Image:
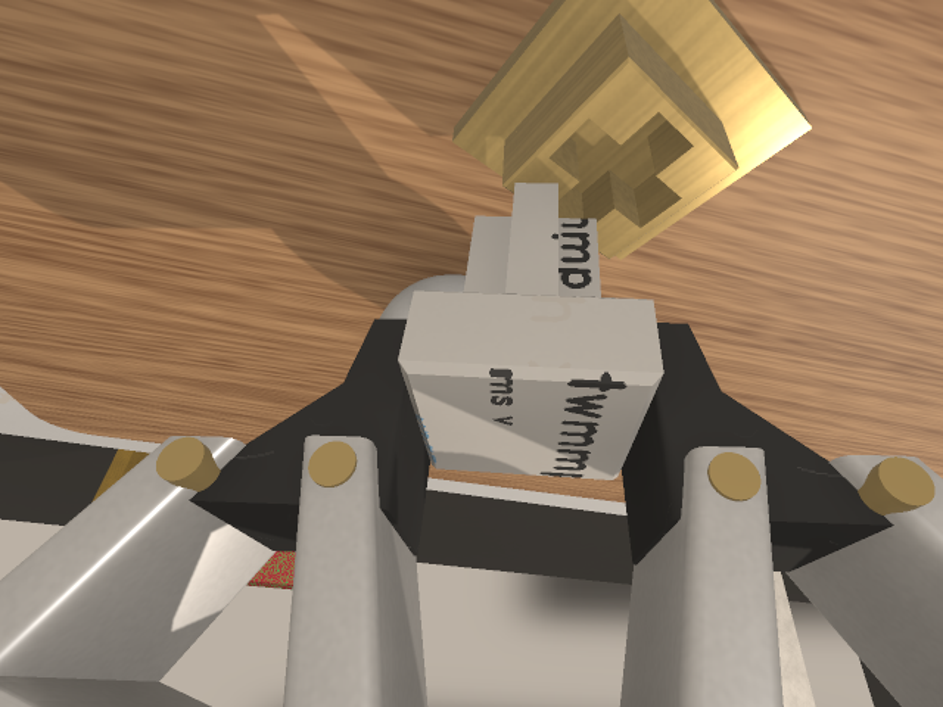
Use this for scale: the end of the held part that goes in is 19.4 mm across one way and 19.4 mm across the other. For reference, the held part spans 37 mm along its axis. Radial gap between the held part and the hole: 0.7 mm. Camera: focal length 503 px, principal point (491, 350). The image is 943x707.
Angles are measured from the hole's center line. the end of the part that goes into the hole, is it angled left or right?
right
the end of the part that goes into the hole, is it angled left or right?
right
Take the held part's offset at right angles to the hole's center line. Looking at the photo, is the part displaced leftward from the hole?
Yes
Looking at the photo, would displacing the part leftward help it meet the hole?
No
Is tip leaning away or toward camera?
away
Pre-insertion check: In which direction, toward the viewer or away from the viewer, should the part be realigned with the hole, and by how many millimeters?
Toward the viewer, 7.6 mm
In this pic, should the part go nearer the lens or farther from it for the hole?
Nearer
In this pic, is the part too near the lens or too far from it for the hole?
Too far
